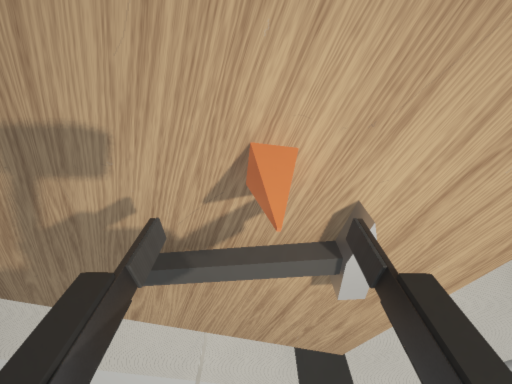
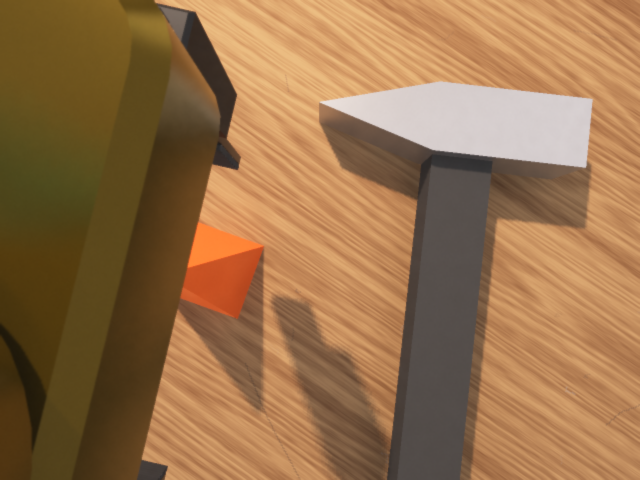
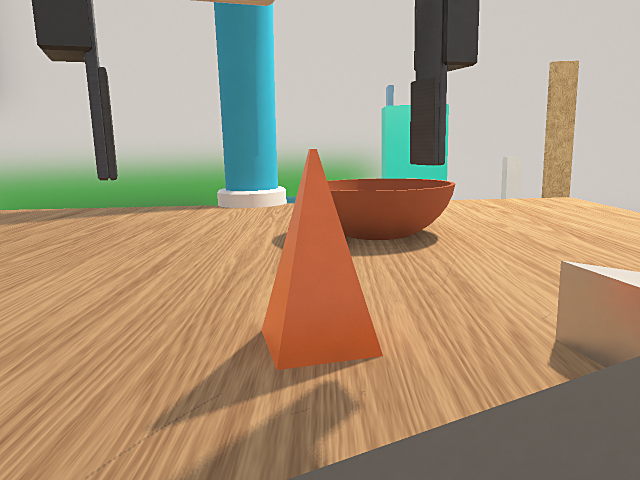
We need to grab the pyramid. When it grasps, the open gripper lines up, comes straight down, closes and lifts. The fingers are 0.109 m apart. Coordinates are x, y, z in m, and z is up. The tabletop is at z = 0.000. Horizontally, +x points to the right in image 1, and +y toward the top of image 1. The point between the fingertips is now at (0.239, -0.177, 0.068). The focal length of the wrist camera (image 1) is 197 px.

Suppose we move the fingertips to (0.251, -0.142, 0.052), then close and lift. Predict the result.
The fingers miss it, and close on air.
